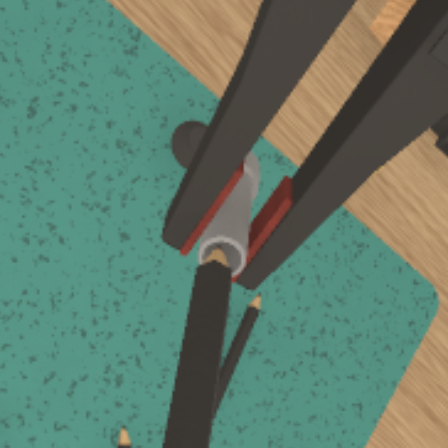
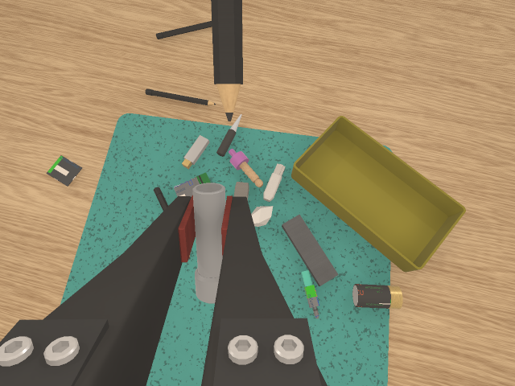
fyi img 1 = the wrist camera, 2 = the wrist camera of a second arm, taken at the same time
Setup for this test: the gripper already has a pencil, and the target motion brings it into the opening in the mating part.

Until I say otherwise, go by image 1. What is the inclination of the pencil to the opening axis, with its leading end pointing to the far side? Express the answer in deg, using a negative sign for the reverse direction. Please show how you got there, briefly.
If it were straight, the pencil would be seen about 32° from end-on
It's seen about 35° from end-on
Its rear end leans 35 - 32 = 3° to the far side, so its leading end points to the near side
So: -3
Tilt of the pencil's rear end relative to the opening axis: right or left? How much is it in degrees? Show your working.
Leading end at (219, 246)
50 mm back along its center line: (193, 402)
If it were straight, that would be at (198, 394)
The difference has a component of 3.5 px left
At about 5.48 px/mm, that's 3.5 / 5.48 = 0.6 mm
Its rear end leans asin(0.6 / 50) = 1° that way, so its leading end points right
So: left, 1 degree
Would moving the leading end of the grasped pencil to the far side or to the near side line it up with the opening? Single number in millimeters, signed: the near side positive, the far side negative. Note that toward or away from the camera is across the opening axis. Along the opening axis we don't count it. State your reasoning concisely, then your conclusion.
Image 1: leading end at (219, 246), opening at (221, 258)
Image 2: leading end at (229, 121), opening at (208, 187)
Let g be the gap along the axis, d the offset away from image 1's camera, and s the offset to the right in image 1
s ≈ -1.1 mm
In image 1 it looks -2.5 mm out along the axis: 0.55 g + 0.84 d = -2.5
In image 2 it looks 20.6 mm out along the axis: 0.94 g + 0.32 d - 0.1 s = 20.6
Solving: g = 29.4 mm, d = -22.2 mm
So: -22.2
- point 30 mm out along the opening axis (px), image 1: (212, 327)
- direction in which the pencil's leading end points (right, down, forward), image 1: [0.03, -0.69, 0.72]
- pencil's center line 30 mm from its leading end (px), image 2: (226, 14)
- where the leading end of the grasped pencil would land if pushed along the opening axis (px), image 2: (231, 206)
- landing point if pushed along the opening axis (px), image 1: (228, 183)
